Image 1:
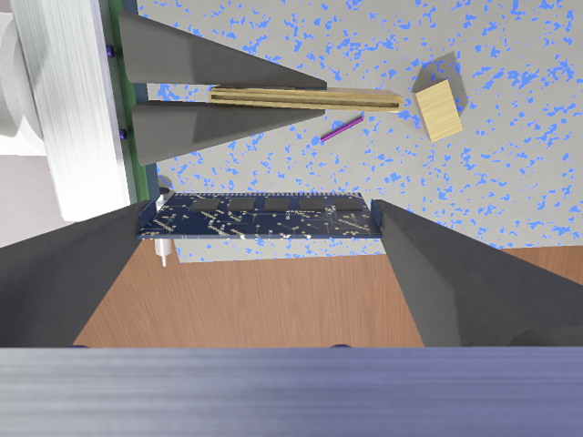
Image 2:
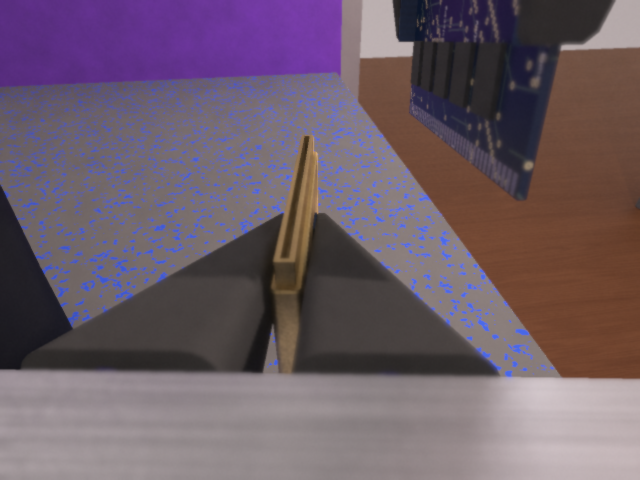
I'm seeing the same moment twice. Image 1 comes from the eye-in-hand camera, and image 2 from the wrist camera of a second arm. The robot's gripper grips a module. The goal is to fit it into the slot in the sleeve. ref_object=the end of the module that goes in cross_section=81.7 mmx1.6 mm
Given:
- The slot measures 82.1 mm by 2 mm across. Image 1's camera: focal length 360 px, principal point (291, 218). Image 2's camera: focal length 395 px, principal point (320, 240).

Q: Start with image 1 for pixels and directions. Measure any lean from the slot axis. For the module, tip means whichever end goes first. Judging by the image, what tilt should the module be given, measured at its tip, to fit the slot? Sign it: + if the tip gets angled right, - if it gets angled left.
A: 6°
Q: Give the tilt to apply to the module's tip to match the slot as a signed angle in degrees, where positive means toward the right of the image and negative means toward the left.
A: +6°
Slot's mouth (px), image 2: (299, 179)
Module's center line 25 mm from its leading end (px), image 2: (459, 26)
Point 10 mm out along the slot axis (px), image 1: (301, 103)
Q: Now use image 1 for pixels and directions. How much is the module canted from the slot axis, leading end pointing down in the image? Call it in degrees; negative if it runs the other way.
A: 0
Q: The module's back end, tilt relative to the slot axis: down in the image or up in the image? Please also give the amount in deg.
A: 0°
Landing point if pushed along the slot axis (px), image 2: (436, 198)
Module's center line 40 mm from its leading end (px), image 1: (260, 233)
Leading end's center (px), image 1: (267, 194)
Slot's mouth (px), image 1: (303, 101)
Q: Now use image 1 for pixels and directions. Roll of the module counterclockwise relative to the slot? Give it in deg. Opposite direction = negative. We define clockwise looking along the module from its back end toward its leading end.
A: 2
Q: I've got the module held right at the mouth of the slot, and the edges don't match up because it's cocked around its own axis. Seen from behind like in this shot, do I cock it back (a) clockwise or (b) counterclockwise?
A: a
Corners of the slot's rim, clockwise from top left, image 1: (214, 94), (395, 103), (394, 107), (214, 99)
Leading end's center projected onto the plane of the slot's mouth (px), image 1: (272, 183)
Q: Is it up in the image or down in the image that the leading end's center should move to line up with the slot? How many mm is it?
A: Up, 37.9 mm
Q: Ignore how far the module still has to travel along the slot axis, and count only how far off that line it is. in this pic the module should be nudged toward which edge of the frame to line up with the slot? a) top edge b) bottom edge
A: a
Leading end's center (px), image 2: (445, 141)
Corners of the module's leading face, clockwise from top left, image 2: (410, 114), (415, 114), (520, 196), (510, 196)
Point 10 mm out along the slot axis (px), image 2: (297, 147)
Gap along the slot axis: 16.0 mm
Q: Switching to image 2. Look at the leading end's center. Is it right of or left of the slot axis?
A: Right
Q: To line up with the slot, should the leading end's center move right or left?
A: Left
